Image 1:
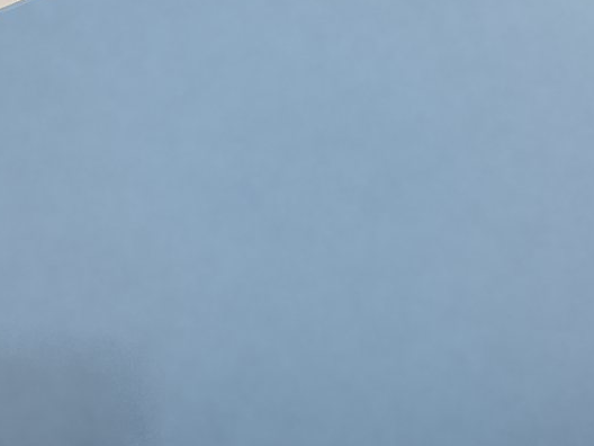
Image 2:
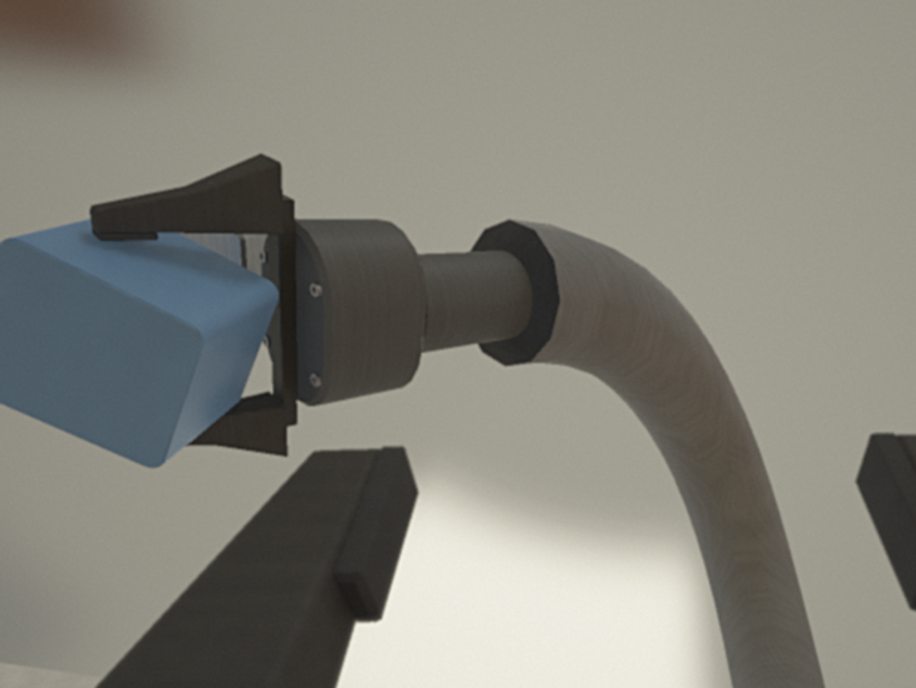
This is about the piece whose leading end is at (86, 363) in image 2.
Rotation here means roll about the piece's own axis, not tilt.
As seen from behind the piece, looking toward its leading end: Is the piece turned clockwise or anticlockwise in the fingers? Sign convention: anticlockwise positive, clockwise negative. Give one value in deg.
19

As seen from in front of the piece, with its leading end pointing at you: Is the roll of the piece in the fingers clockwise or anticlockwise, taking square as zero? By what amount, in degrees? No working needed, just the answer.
19 degrees clockwise

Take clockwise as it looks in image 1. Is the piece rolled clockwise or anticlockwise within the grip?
Anticlockwise
